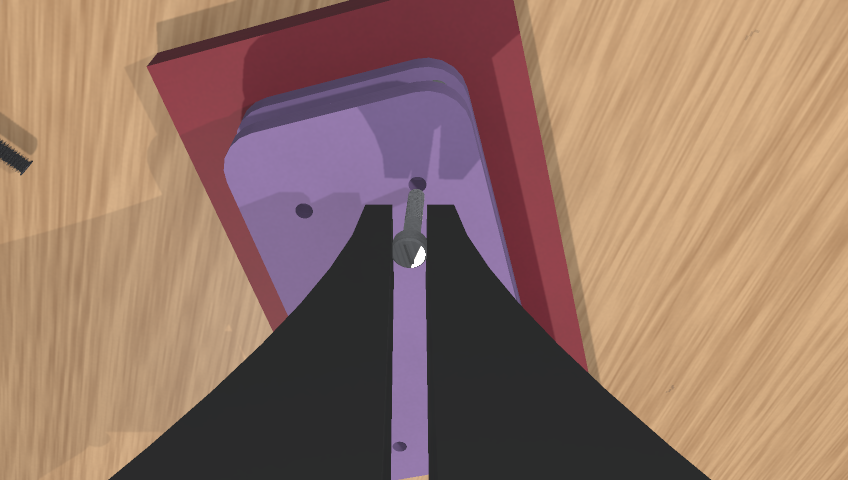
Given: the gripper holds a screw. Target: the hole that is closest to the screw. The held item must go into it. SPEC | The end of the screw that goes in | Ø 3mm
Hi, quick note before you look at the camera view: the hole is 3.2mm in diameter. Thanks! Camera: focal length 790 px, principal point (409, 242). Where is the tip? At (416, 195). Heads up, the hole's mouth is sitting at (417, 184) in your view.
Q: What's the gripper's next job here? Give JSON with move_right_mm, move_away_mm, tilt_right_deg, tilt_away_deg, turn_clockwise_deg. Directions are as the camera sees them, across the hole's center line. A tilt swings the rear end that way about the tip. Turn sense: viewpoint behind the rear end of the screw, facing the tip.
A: {"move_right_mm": 0.1, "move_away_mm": -1.0, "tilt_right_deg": 3, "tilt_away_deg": 0, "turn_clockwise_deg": 0}
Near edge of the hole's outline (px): (417, 176)
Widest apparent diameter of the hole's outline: 18 px
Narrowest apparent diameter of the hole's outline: 16 px
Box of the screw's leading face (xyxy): [408, 188, 424, 203]
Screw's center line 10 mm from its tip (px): (412, 226)
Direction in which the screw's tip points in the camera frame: [0.07, -0.55, 0.83]
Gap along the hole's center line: 2.1 mm
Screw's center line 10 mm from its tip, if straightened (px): (415, 226)
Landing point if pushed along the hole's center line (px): (416, 189)
